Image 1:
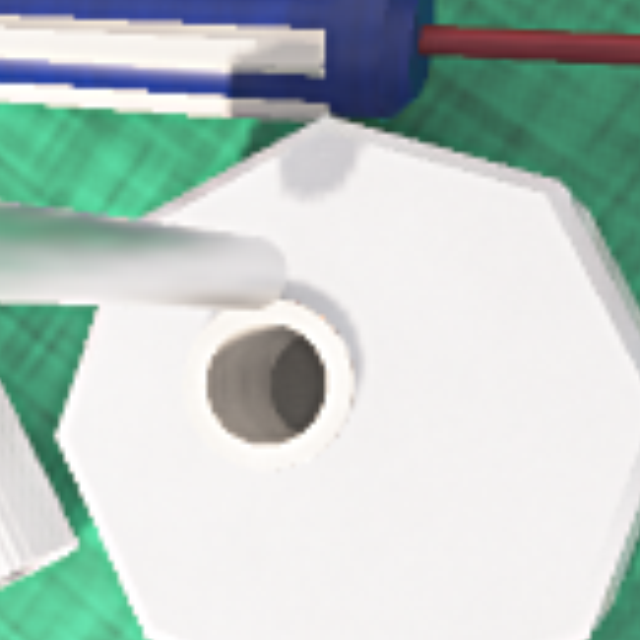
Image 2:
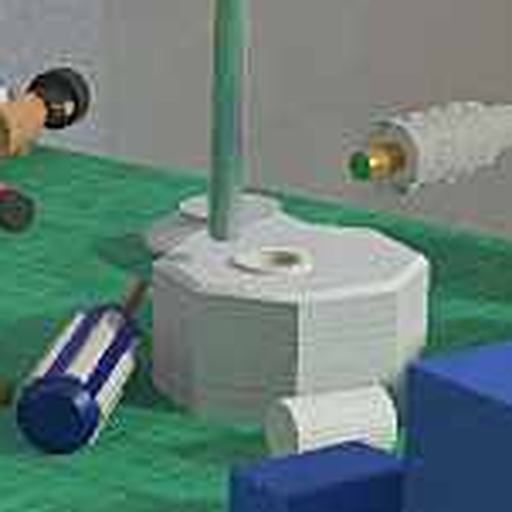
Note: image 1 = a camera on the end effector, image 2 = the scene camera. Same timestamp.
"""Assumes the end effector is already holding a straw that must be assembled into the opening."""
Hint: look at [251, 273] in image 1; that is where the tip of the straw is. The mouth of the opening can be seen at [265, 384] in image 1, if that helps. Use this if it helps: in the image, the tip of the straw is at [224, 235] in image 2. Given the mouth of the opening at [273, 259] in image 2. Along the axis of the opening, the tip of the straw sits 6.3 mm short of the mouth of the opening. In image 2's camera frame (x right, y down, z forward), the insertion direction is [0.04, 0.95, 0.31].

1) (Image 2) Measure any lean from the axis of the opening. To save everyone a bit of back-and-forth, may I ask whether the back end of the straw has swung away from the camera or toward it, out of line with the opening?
Toward
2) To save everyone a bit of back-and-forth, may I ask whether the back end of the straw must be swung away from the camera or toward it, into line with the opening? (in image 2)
Away
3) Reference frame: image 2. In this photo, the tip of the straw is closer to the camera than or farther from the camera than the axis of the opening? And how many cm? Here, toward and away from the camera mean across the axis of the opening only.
farther, 0.02 cm
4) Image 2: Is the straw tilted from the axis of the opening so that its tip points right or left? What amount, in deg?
left, 1°
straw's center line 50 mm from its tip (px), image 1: [41, 254]
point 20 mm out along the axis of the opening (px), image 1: [217, 383]
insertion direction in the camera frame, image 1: [0.44, -0.01, 0.90]
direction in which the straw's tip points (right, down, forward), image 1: [0.54, -0.03, 0.84]
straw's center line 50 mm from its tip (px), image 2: [230, 53]
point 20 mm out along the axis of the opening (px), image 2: [274, 185]
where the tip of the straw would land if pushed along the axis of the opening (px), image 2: [224, 258]
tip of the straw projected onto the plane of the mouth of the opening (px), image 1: [265, 276]
